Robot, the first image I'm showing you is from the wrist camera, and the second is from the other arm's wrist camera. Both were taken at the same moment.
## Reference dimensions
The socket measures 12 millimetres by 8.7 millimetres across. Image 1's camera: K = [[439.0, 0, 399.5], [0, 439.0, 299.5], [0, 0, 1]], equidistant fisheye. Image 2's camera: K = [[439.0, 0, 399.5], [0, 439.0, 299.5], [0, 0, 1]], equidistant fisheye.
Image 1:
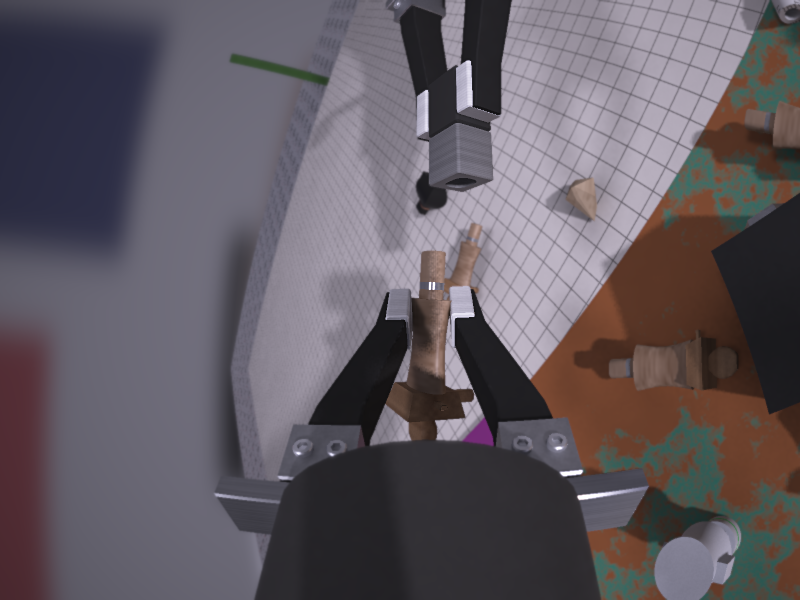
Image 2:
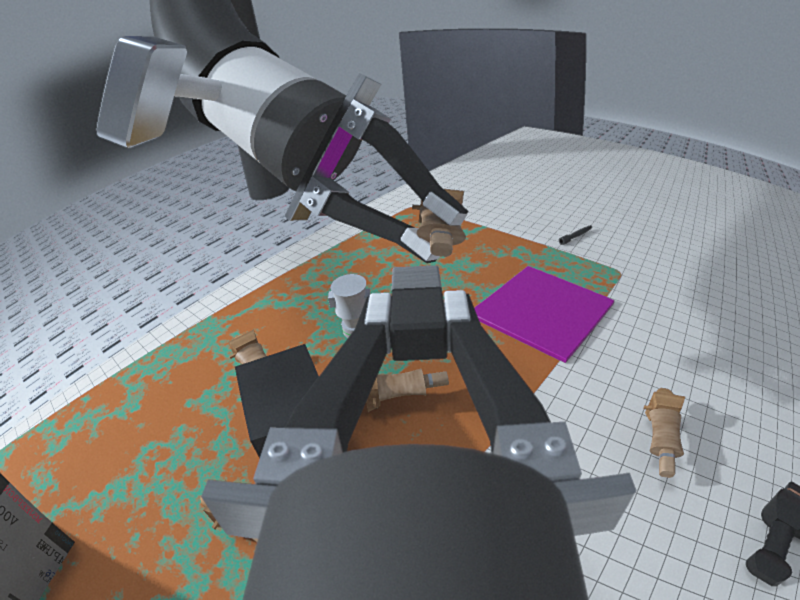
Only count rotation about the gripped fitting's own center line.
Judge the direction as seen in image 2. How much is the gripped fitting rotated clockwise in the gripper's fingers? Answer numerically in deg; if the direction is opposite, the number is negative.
-26
